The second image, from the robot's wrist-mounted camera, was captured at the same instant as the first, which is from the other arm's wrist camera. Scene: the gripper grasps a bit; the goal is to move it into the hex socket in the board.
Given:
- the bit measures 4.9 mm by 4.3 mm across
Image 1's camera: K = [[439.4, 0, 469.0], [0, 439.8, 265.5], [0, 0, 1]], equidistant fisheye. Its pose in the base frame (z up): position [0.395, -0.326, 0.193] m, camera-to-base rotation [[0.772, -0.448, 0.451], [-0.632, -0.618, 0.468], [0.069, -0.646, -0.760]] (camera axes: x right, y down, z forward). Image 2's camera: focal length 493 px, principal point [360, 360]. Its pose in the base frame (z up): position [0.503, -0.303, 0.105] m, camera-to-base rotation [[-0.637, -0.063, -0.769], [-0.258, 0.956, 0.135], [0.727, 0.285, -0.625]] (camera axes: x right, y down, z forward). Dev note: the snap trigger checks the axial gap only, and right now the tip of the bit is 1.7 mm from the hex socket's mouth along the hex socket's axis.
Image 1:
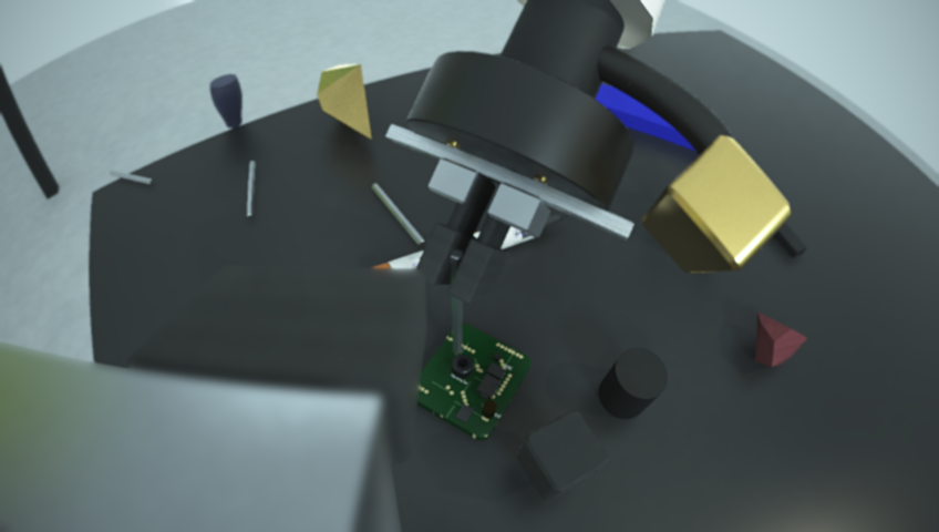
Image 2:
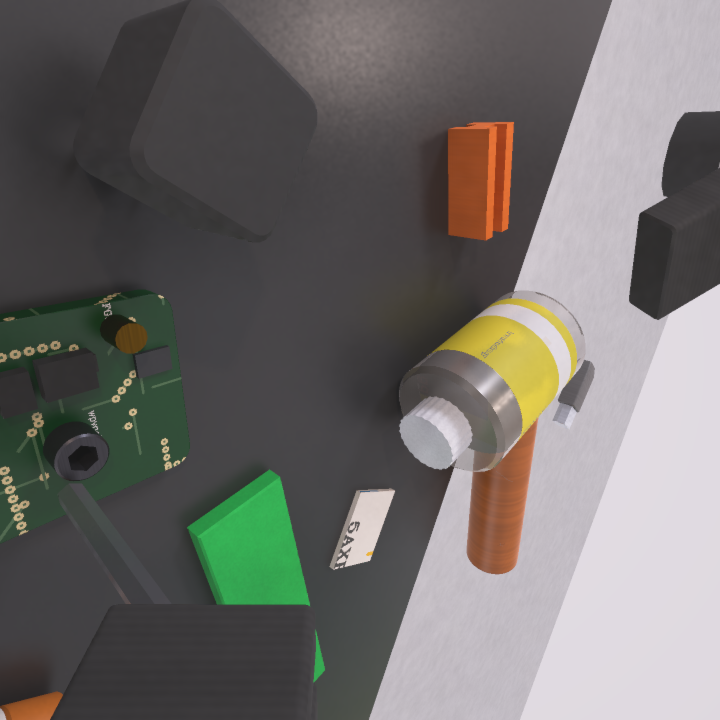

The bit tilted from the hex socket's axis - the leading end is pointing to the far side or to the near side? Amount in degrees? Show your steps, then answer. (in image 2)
Leading end at [70, 492]
30 mm back along its center line: [141, 594]
If it were straight, that would be at [142, 583]
The difference has a component of 8.4 px to the far side
At about 4.54 px/mm, that's 8.4 / 4.54 = 1.9 mm
Its tail end leans asin(1.9 / 30) = 4° that way, so its leading end points to the near side
Answer: 4 deg to the near side
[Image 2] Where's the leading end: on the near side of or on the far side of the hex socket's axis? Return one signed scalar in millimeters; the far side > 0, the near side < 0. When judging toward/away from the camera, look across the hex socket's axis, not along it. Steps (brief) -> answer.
Image 2: leading end at [70, 492], hex socket at [83, 458]
Image 1: leading end at [457, 349], hex socket at [462, 363]
Let g be the gap along the axis, d the offset away from image 2's camera, and s the offset to the right in image 2
s ≈ -5.3 mm
In image 2 it looks 3.7 mm out along the axis: 0.54 g + 0.84 d + 0.04 s = 3.7
In image 1 it looks -2.9 mm across the axis (right is positive): -1.0 d - 0.1 s = -2.9
Solving: g = 1.9 mm, d = 3.4 mm
Answer: 3.4
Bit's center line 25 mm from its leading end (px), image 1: [457, 318]
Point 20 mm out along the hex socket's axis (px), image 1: [465, 341]
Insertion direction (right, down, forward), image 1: [-0.07, 0.65, 0.76]
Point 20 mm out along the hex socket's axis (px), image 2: [128, 507]
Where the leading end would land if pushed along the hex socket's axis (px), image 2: [67, 488]
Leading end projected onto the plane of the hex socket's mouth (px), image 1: [457, 351]
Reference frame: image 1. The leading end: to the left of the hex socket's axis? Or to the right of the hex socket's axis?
Left
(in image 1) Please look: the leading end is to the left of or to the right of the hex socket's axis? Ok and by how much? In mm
2.9 mm left
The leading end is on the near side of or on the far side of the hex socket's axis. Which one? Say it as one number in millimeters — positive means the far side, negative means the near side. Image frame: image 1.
5.7
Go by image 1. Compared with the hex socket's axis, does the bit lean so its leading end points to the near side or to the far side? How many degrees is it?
2 deg to the near side
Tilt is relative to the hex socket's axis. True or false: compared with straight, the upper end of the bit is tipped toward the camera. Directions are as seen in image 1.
False
